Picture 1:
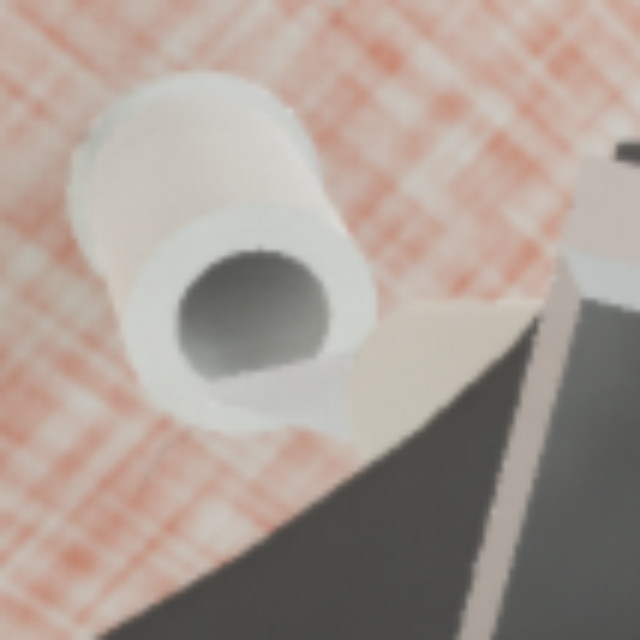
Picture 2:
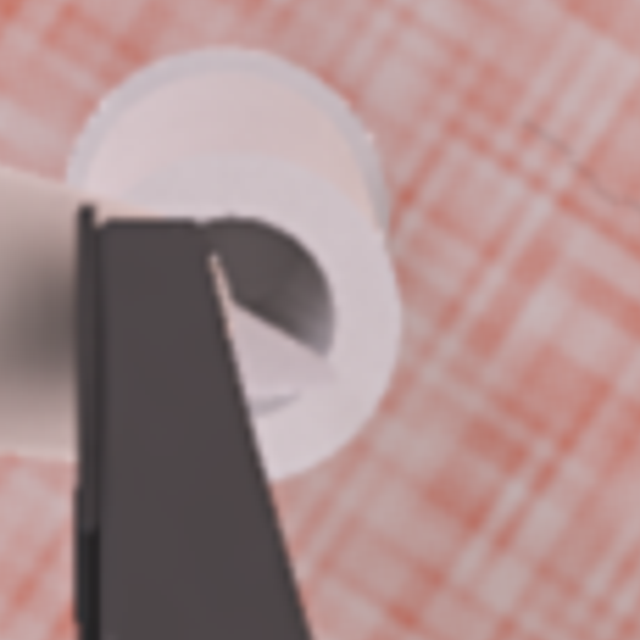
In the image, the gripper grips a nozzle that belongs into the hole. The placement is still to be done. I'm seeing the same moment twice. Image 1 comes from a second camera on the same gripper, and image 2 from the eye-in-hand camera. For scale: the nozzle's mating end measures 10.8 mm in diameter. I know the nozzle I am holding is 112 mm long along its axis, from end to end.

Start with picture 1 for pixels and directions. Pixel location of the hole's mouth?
[254, 321]
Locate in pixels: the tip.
[213, 391]
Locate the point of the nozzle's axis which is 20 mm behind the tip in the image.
[320, 394]
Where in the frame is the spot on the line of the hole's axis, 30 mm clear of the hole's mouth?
[314, 457]
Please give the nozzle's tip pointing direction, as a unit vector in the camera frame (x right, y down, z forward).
[-0.66, 0.02, 0.75]
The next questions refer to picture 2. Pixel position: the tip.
[324, 374]
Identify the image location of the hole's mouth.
[233, 317]
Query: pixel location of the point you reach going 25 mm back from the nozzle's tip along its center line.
[190, 348]
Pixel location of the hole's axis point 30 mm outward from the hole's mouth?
[243, 432]
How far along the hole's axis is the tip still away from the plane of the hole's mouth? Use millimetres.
3 mm
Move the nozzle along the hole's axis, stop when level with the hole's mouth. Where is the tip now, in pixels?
[322, 364]
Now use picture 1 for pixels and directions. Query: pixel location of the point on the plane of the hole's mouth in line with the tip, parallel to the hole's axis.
[208, 379]
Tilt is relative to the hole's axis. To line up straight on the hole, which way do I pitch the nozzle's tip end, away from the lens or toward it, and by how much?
Toward the lens, 15°
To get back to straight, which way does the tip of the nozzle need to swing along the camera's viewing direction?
Toward the camera
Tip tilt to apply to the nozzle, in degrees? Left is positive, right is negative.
-29°
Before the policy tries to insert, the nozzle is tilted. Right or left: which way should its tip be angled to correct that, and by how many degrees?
Right, 29 degrees
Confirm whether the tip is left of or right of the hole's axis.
Left
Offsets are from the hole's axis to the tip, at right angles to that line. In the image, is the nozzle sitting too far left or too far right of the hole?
Left
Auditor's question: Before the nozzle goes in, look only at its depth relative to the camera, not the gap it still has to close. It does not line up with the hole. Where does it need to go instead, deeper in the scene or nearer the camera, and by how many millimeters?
Nearer the camera, 4 mm
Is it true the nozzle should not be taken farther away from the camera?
Yes
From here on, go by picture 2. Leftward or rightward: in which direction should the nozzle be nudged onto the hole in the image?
Leftward
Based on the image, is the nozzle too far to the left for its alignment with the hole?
No
